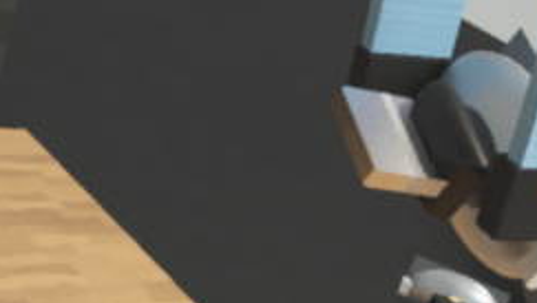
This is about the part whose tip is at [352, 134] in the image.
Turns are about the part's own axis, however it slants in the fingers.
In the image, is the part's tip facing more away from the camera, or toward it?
Toward
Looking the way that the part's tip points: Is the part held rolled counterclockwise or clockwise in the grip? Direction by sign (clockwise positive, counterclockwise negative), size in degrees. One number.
-24
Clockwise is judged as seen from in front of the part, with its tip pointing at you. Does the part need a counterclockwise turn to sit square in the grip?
Yes
